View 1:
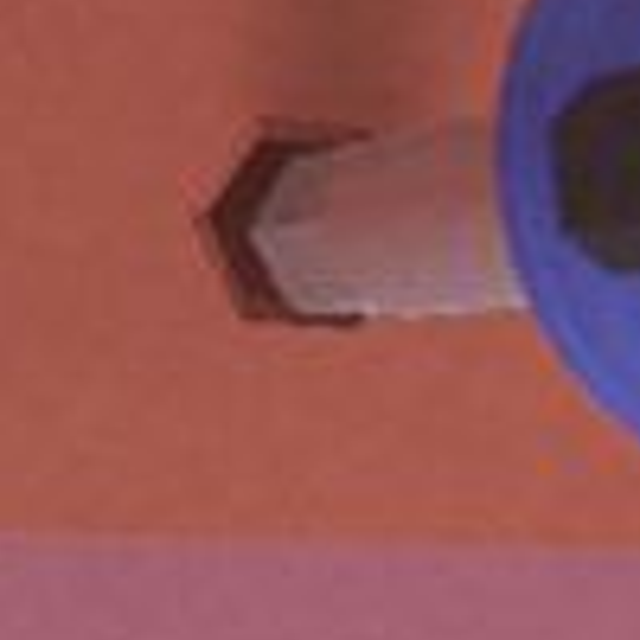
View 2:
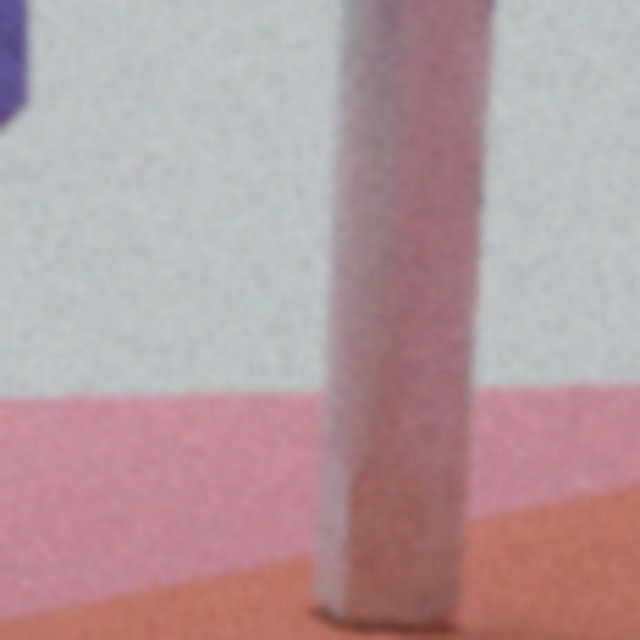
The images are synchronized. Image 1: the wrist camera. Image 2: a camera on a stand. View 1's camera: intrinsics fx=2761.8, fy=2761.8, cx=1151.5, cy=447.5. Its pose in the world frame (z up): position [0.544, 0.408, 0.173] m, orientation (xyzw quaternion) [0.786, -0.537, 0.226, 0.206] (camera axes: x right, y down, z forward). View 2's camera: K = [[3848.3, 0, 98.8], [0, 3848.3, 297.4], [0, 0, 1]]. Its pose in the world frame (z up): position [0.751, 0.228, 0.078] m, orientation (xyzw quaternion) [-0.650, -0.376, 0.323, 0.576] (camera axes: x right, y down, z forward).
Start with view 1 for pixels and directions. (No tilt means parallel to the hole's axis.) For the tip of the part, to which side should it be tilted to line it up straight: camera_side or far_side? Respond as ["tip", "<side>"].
["tip", "far_side"]

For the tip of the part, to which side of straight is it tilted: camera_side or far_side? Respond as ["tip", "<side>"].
["tip", "camera_side"]

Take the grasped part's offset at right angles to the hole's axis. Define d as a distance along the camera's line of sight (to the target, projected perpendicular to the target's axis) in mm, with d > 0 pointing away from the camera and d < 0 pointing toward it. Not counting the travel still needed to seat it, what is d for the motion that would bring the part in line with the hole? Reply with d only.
-1.0

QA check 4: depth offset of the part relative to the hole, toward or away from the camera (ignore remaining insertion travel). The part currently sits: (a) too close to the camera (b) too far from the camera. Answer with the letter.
b

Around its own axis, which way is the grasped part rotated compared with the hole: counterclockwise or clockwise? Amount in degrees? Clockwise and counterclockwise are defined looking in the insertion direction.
2° counterclockwise

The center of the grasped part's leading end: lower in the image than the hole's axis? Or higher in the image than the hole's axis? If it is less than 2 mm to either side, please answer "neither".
neither
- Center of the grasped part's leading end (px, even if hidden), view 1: (329, 236)
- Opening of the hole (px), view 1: (307, 223)
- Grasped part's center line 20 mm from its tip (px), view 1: (499, 211)
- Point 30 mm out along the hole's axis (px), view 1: (530, 234)
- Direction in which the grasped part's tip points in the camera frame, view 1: [-0.63, 0.00, 0.77]
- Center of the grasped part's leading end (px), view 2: (386, 609)
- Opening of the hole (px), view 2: (403, 617)
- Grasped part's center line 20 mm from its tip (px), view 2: (402, 292)
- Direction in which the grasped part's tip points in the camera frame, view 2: [-0.03, 0.97, 0.23]
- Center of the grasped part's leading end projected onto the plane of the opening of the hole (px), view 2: (386, 618)
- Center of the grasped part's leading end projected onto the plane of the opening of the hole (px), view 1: (325, 236)
